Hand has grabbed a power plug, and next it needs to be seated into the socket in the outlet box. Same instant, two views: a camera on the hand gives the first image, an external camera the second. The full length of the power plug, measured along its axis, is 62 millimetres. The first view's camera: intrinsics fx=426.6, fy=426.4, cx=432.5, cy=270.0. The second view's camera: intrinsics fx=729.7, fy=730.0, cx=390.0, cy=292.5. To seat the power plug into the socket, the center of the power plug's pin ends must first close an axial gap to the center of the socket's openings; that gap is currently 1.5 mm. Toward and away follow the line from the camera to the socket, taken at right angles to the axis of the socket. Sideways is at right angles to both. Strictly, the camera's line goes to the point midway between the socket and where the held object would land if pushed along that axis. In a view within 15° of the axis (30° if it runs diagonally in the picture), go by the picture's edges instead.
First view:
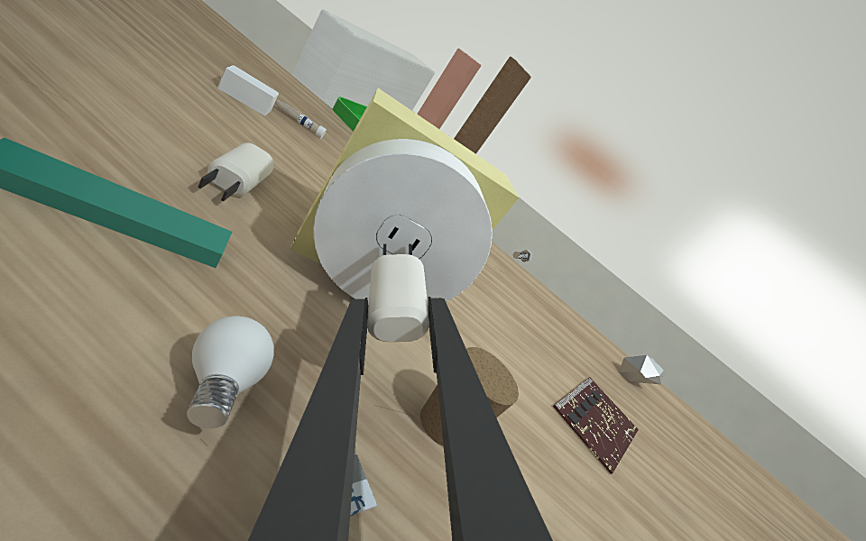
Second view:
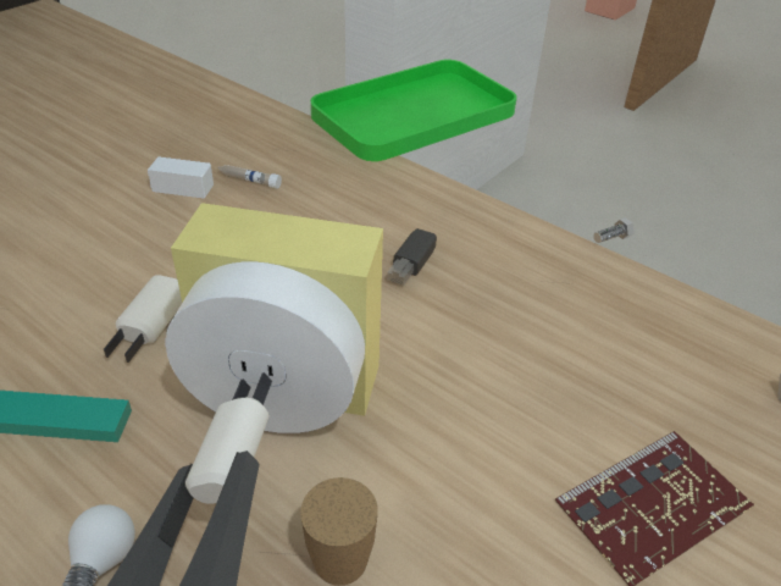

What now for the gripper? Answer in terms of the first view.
Turn the power plug 32° clockwise, as seen from its rear end. Move the power plug 3 mm right and 5 mm toward the camera. Then guide it straight in.

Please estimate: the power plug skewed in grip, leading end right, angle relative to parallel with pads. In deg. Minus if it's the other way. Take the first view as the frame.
0
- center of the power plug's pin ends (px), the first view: (397, 249)
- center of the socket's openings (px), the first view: (404, 239)
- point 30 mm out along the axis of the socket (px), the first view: (403, 270)
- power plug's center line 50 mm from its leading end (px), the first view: (398, 310)
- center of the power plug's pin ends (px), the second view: (256, 379)
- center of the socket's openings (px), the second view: (257, 368)
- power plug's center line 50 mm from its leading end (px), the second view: (220, 468)
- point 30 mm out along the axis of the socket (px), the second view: (234, 419)
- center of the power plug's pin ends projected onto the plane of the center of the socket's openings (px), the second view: (257, 377)
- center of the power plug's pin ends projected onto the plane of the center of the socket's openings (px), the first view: (397, 247)
